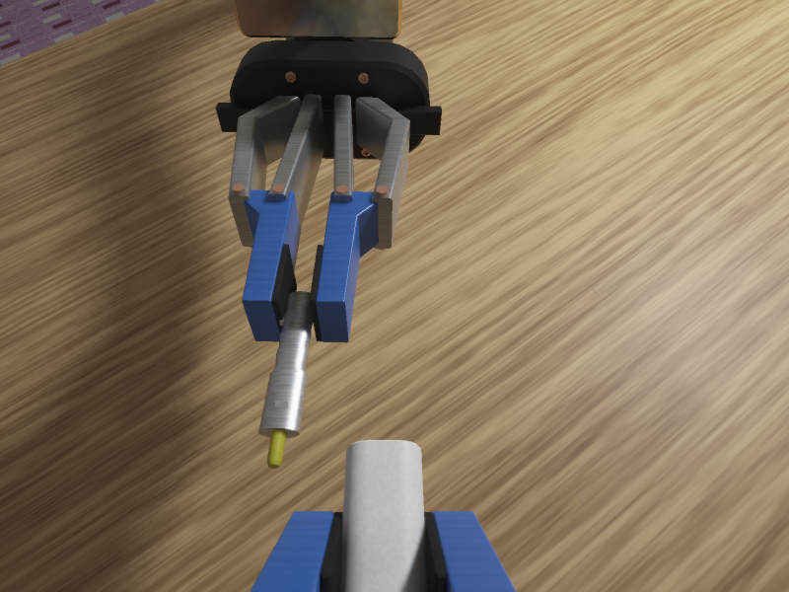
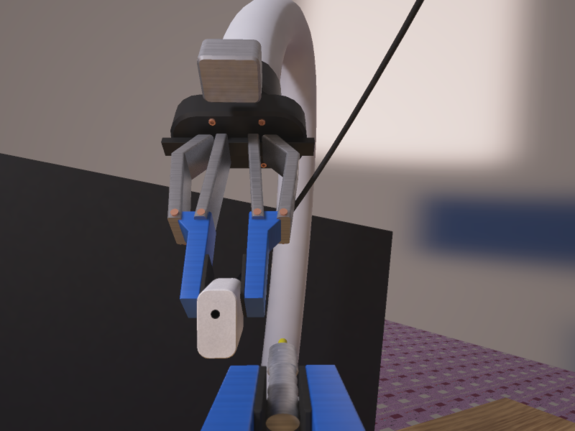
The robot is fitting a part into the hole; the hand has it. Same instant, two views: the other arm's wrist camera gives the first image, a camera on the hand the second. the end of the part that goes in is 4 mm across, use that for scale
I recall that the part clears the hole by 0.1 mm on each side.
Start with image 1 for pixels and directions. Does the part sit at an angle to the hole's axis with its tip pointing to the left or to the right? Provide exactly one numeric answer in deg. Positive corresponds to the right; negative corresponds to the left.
-1.1
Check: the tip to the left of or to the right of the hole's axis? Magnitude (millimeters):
28.6 mm left
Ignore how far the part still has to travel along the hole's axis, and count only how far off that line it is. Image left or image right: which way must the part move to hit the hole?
Image right
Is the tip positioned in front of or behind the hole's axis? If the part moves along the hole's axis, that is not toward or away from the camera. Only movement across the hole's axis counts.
Behind
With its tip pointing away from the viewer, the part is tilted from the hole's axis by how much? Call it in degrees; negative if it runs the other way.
-1.9
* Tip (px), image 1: (273, 466)
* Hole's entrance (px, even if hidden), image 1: (386, 457)
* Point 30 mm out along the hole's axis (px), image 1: (386, 355)
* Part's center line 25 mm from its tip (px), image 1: (287, 385)
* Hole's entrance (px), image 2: (215, 314)
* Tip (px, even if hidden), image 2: (282, 341)
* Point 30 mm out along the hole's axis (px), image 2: (201, 335)
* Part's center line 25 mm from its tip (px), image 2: (282, 366)
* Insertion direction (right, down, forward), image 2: [-0.02, 0.00, 1.00]
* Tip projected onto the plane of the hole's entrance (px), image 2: (282, 339)
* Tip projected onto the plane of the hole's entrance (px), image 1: (272, 475)
